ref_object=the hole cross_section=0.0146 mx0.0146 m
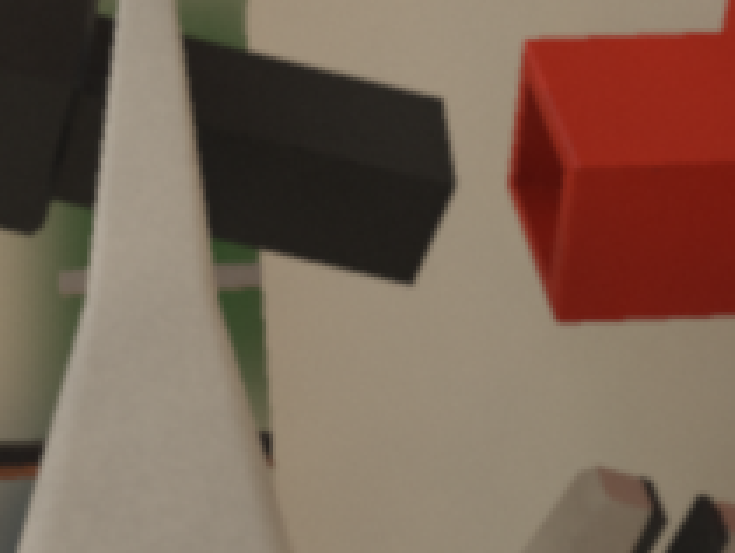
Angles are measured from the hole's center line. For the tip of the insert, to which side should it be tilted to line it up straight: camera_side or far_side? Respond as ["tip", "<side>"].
["tip", "camera_side"]

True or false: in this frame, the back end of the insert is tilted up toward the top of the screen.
True

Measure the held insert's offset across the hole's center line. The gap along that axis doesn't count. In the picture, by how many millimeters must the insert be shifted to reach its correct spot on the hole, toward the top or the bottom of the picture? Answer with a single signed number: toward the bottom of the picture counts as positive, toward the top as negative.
-1 mm

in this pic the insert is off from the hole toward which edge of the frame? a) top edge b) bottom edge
b

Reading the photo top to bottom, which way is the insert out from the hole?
Toward the bottom
